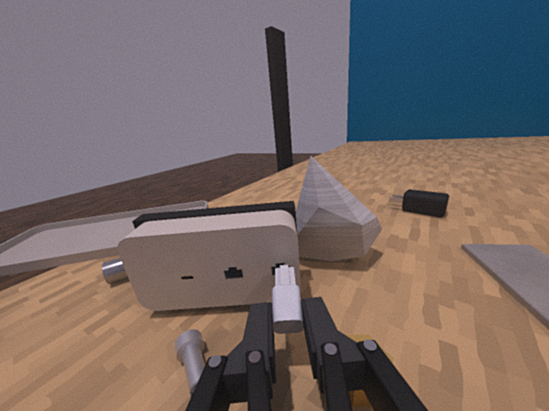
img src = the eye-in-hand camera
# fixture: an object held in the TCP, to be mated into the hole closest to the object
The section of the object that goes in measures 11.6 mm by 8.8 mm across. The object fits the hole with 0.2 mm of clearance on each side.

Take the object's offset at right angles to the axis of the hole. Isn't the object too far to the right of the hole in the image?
Yes
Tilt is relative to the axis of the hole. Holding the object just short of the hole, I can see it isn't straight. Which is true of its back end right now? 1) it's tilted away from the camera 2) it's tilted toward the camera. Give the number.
1
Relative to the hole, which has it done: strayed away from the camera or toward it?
toward
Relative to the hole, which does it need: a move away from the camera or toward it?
away
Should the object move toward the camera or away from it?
away
